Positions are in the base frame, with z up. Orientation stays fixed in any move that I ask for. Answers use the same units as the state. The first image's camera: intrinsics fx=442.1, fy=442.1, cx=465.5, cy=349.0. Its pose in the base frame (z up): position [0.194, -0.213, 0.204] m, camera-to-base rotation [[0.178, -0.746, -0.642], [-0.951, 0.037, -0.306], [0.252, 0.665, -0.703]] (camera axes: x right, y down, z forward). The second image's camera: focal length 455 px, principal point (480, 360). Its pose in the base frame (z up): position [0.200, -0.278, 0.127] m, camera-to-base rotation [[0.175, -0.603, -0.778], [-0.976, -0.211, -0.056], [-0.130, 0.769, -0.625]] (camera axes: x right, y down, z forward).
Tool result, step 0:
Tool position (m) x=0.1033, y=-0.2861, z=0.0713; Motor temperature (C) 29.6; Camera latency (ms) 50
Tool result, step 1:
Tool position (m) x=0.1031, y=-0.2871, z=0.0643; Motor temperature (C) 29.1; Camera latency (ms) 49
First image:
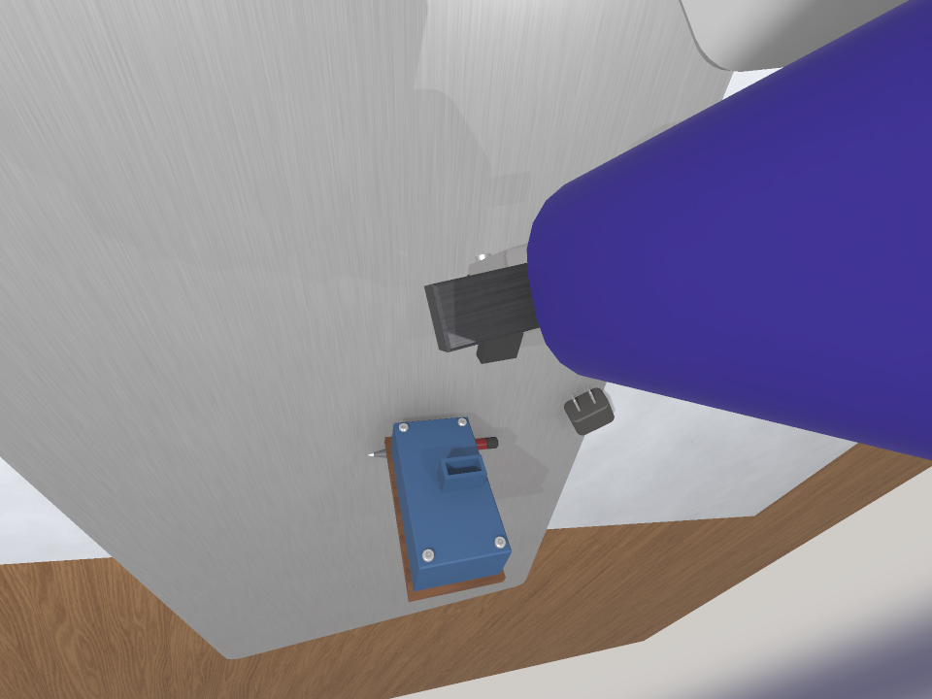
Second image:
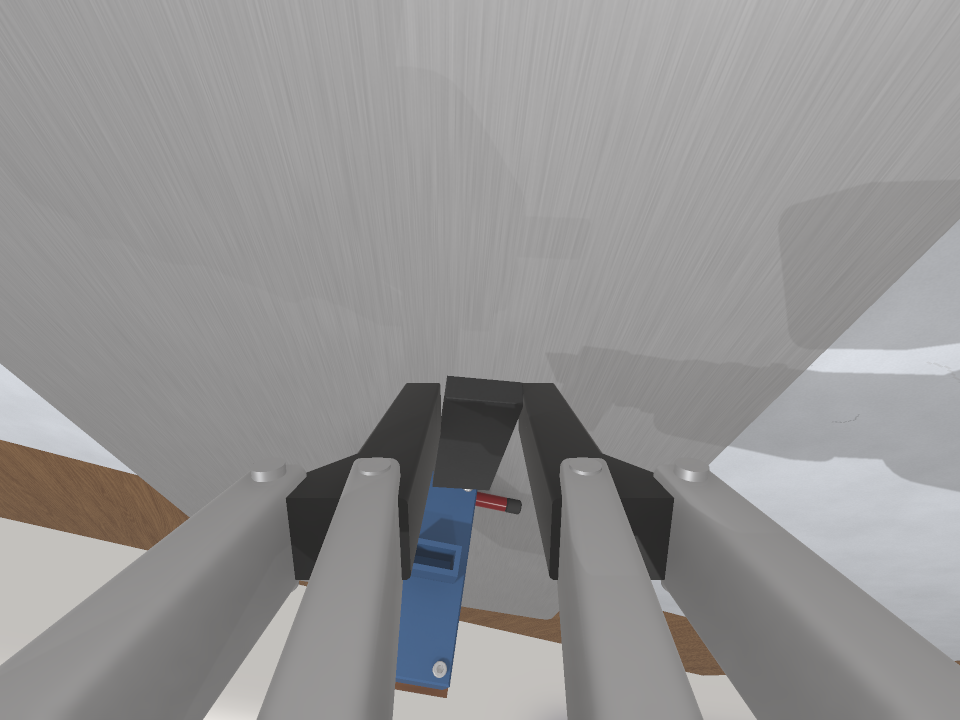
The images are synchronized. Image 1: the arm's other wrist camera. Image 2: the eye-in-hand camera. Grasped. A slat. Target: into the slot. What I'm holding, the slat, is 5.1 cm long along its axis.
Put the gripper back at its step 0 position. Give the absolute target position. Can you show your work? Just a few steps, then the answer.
Now at x=0.1031, y=-0.2871, z=0.0643
Move by x=0.0002, y=0.0010, z=0.0070
x: 0.1031 + 0.0002 = 0.1033
y: -0.2871 + 0.0010 = -0.2861
z: 0.0643 + 0.0070 = 0.0713
Answer: x=0.1033, y=-0.2861, z=0.0713

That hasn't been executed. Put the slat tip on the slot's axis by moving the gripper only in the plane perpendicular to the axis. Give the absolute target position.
x=0.1031, y=-0.2864, z=0.0661

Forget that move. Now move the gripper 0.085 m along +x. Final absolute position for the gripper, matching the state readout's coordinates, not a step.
x=0.1881, y=-0.2871, z=0.0643
